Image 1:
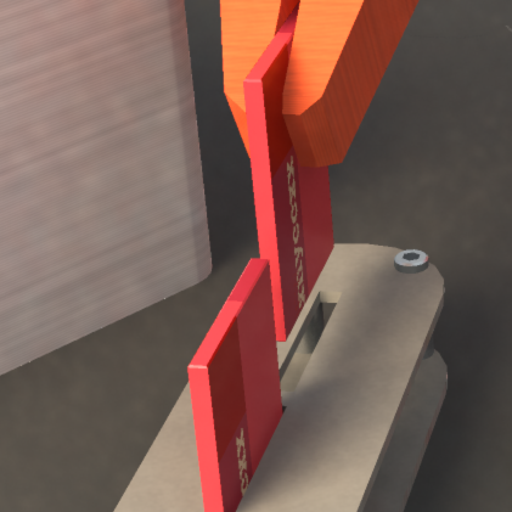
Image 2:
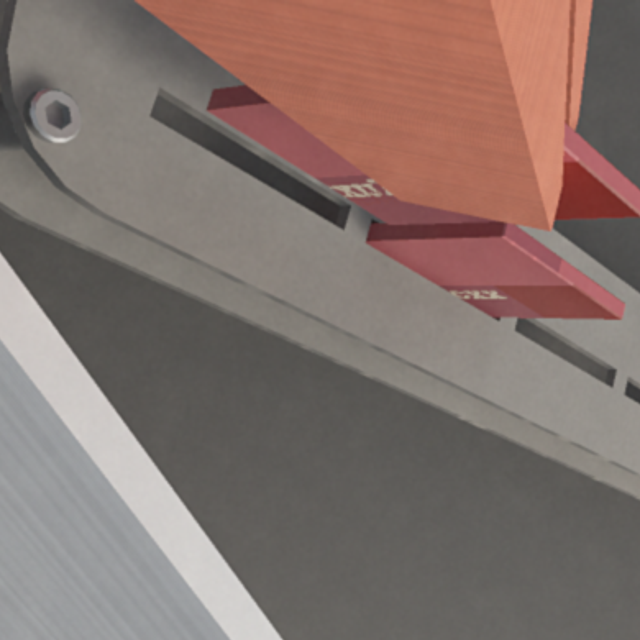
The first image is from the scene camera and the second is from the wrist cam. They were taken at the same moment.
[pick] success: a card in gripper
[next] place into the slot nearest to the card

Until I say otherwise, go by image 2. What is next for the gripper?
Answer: It's lined up and straight, so slide it straight in.

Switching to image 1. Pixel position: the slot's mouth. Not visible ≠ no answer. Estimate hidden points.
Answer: (307, 339)

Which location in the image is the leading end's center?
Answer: (302, 293)

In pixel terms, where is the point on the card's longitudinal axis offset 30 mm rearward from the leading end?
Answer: (282, 55)

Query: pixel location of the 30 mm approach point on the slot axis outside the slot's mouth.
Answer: (289, 109)

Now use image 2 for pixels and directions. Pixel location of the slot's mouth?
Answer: (259, 165)

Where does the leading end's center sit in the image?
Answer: (307, 163)

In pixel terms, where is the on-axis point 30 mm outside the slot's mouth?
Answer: (490, 144)

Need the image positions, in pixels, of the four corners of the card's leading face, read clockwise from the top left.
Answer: (211, 89), (393, 206), (388, 225), (204, 110)

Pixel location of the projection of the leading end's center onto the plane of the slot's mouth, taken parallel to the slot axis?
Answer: (263, 166)

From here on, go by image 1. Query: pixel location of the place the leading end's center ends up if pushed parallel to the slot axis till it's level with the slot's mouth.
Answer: (306, 340)

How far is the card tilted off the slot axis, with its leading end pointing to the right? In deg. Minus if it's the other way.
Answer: 0
